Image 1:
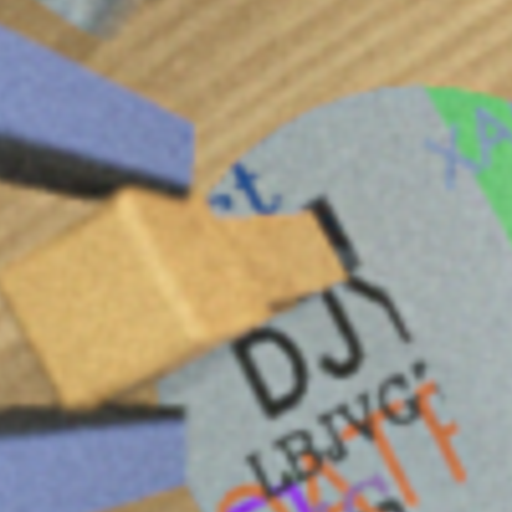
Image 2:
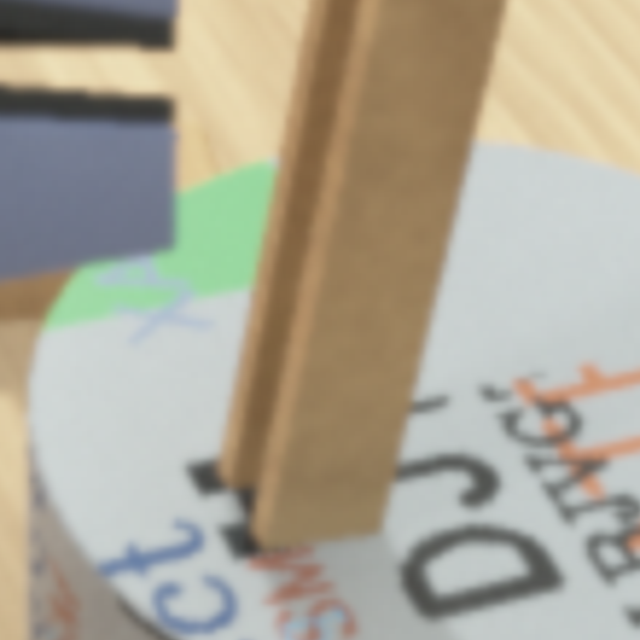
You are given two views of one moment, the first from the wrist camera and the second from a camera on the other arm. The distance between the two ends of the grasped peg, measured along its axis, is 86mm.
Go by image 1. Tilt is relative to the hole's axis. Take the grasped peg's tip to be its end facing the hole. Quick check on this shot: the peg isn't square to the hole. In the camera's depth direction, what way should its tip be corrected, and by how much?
Toward the camera, 6.8°
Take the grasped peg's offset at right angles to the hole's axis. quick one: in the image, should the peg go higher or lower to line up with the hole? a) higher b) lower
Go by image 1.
a
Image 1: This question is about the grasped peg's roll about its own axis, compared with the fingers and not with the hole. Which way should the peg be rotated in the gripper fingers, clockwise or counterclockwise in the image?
Clockwise
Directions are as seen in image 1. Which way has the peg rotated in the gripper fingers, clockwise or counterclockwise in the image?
Counterclockwise
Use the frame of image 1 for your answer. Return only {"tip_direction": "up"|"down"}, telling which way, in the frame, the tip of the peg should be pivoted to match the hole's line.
{"tip_direction": "down"}
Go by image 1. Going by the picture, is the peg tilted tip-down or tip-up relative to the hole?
tip-up
